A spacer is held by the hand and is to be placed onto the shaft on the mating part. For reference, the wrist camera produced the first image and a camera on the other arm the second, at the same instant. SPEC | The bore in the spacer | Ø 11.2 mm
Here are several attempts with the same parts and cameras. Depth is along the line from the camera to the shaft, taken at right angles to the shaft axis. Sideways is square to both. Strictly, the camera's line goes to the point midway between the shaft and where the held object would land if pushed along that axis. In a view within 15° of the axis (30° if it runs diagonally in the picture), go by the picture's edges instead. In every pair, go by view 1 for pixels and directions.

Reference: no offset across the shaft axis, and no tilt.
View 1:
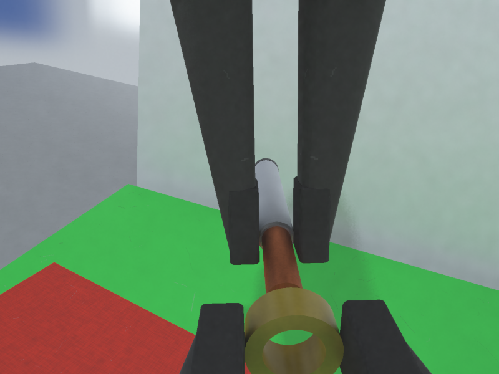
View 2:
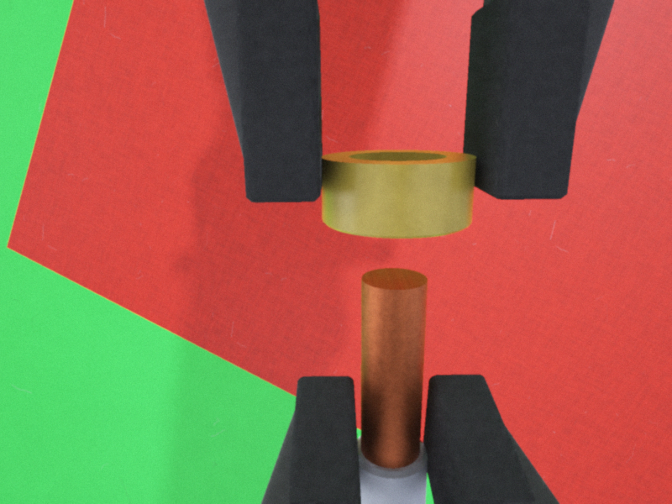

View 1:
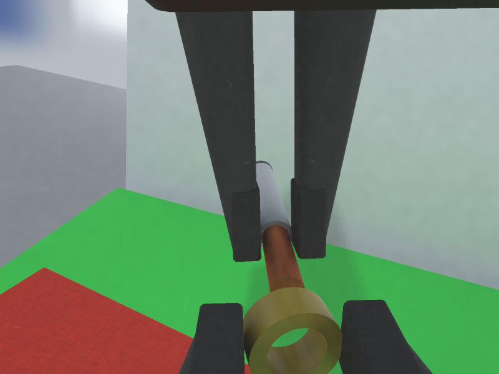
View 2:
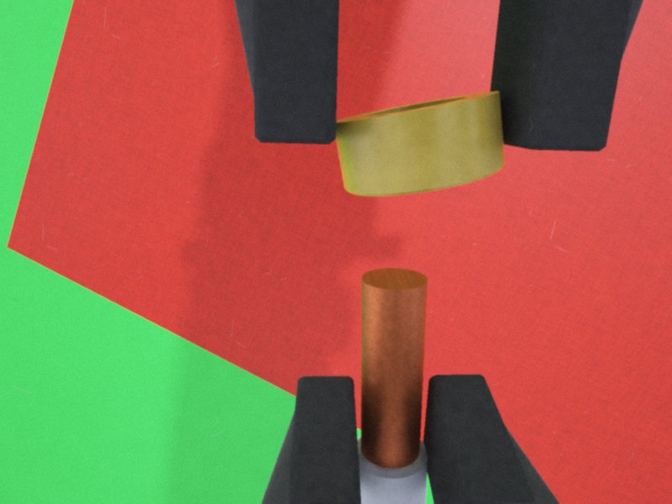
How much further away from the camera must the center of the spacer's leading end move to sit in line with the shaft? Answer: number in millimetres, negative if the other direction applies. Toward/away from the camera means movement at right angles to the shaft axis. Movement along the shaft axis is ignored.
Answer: 2.8

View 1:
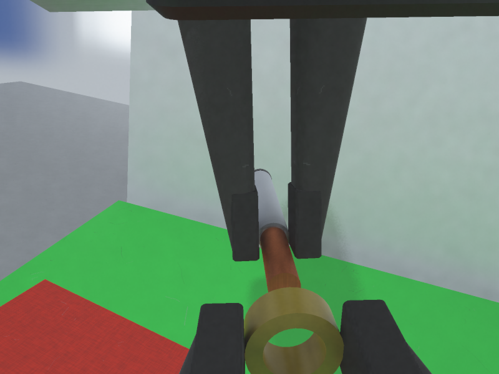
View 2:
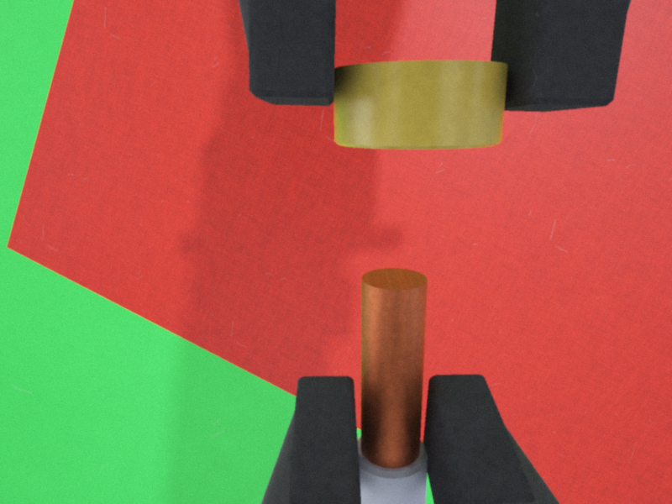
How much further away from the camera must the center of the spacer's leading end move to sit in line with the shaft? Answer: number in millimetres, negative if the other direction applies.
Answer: 3.4
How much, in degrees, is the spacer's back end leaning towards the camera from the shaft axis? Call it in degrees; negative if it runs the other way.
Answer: 0.0

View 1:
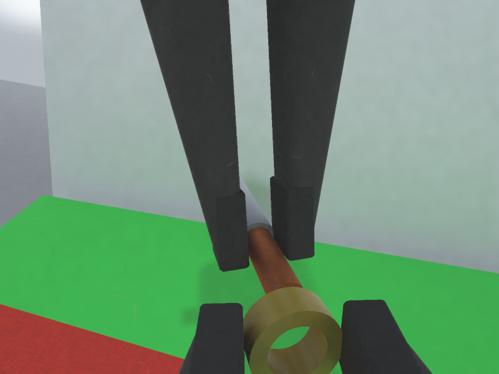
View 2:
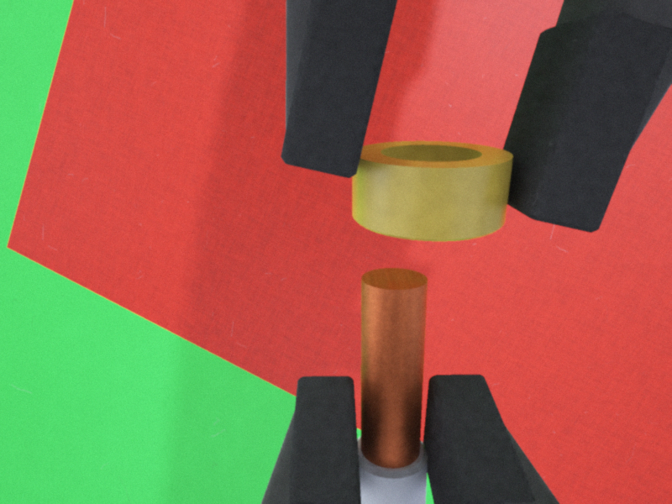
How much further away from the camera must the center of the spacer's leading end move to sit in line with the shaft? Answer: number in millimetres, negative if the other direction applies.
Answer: 1.8
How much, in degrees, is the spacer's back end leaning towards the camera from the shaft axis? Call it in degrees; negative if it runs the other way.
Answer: 4.5

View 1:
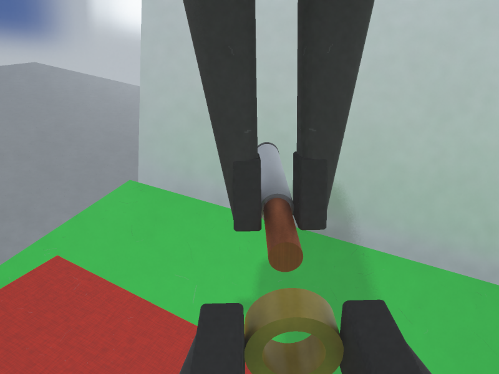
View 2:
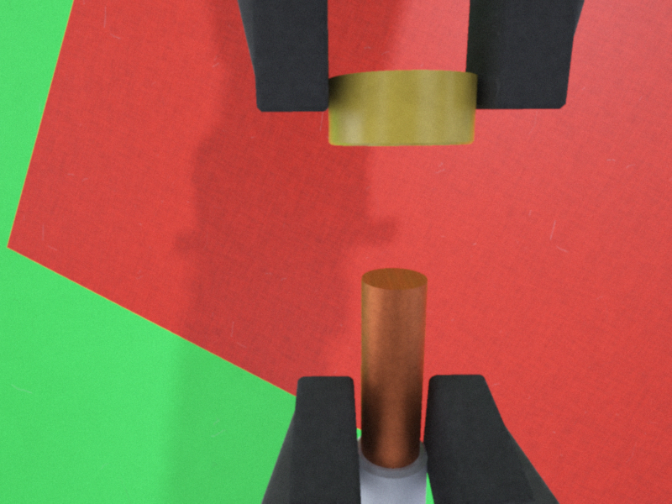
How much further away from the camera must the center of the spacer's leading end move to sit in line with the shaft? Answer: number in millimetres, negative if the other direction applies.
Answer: -4.2
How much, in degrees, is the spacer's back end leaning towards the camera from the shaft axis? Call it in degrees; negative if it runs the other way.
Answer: -2.5
